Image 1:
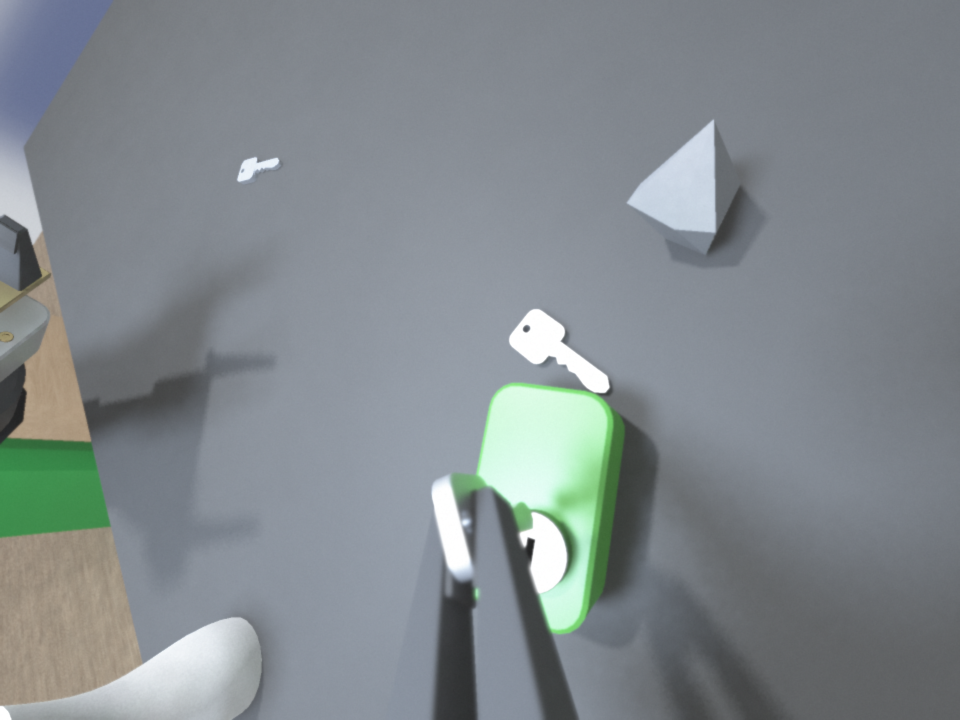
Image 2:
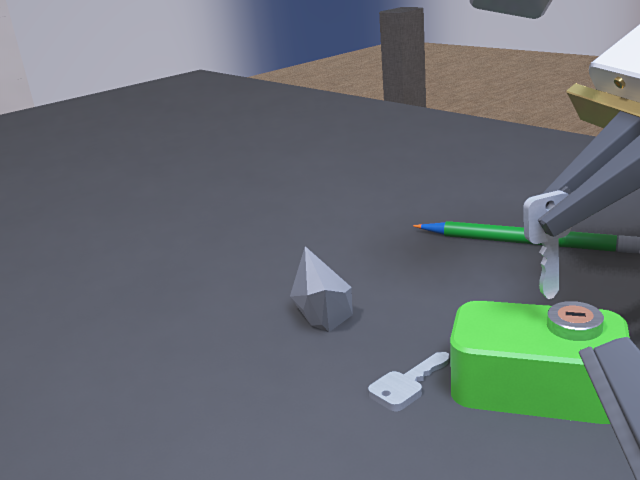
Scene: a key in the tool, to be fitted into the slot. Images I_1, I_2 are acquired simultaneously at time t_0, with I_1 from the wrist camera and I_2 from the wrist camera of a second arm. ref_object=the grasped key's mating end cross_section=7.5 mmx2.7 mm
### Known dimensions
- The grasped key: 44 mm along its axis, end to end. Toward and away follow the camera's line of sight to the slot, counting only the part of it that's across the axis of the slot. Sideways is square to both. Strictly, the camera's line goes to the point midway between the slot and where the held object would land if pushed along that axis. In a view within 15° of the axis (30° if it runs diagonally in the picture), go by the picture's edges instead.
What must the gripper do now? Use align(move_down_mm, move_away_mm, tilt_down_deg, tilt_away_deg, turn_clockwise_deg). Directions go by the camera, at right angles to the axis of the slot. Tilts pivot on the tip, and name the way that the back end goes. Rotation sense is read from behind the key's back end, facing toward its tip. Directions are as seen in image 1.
align(8.4, 6.2, 2, 3, 33)

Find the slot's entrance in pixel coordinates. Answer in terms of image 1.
[529, 551]

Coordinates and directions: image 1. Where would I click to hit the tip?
[527, 515]

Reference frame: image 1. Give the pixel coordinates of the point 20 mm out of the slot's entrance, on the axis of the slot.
[501, 566]

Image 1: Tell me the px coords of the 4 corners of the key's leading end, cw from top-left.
[522, 513], [530, 509], [533, 518], [524, 521]

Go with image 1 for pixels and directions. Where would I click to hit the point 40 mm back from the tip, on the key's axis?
[459, 524]

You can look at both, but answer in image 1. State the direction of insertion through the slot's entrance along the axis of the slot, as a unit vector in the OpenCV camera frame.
[0.44, 0.24, 0.87]

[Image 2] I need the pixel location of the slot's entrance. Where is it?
[575, 314]

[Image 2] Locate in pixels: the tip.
[549, 297]

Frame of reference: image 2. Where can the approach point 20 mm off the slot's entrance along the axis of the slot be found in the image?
[578, 270]

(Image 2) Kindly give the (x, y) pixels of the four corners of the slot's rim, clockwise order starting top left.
[565, 311], [585, 313], [585, 316], [565, 315]

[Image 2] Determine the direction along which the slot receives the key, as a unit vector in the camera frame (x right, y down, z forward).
[0.09, 0.90, 0.42]

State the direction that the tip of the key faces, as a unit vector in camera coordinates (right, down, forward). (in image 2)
[0.15, 0.91, 0.39]

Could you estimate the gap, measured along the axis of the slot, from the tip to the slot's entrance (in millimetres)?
6.9 mm

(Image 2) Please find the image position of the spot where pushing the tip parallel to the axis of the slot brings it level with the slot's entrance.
[548, 312]

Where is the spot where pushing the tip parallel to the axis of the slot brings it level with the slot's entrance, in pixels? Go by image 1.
[536, 513]

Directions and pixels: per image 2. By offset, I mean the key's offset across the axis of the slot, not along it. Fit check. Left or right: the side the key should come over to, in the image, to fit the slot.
Right
